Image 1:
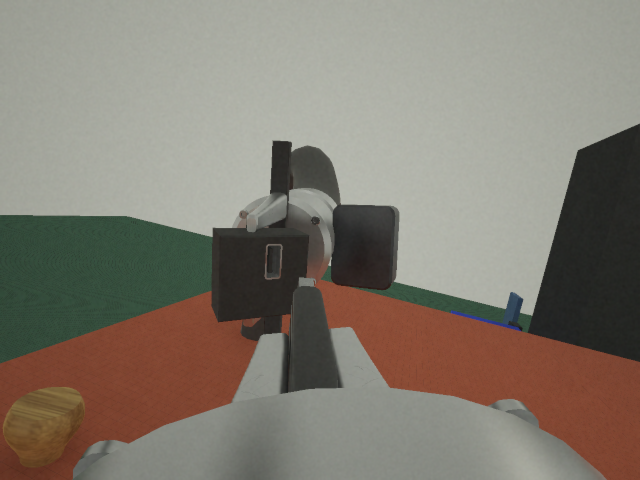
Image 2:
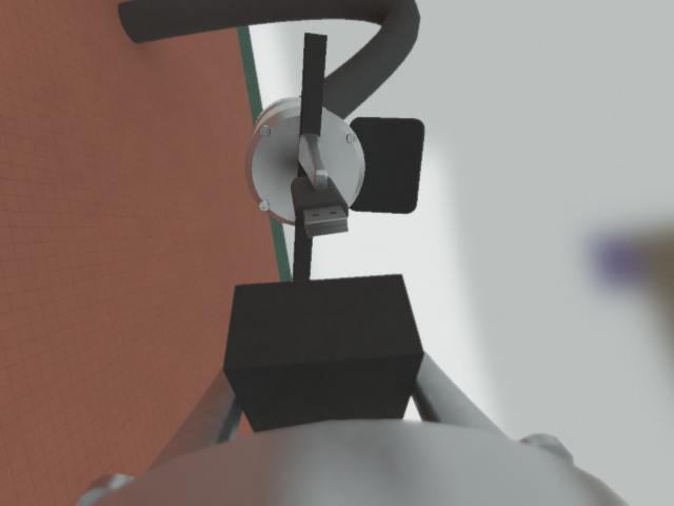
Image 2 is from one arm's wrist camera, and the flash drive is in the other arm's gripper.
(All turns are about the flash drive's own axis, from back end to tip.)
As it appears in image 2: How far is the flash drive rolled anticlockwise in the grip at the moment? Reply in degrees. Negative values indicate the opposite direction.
10
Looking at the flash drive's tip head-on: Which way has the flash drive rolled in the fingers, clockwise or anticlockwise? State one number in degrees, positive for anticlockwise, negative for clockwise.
10
